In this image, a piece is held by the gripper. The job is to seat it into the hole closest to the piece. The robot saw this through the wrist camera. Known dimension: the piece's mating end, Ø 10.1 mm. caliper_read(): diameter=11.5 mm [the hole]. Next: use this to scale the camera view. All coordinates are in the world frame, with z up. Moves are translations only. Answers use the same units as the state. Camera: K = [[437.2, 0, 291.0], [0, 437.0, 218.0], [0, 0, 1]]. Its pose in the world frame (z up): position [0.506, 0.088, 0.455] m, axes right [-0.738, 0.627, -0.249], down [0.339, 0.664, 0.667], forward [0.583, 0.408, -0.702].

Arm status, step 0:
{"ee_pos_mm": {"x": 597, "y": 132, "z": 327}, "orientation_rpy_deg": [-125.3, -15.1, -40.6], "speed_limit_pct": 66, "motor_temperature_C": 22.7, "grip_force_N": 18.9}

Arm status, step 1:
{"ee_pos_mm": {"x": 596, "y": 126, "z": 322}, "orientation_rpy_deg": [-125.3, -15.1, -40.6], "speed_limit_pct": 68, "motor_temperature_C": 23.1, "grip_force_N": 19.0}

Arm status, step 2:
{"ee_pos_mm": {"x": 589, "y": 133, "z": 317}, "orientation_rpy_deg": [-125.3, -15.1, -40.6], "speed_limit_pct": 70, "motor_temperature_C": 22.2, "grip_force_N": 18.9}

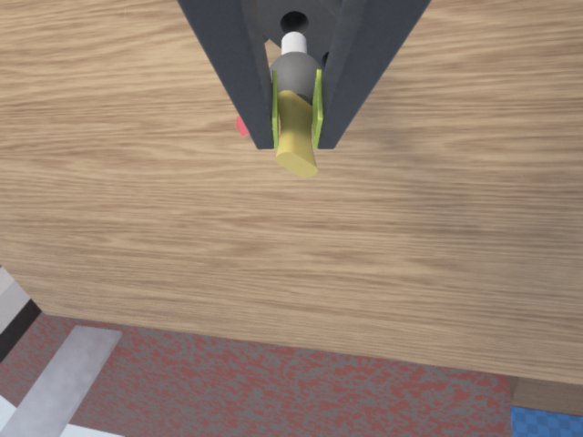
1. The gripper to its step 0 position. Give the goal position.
{"x": 597, "y": 132, "z": 327}

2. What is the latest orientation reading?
[-125.3, -15.1, -40.6]

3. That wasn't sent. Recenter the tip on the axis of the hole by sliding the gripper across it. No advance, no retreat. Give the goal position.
{"x": 587, "y": 131, "z": 318}
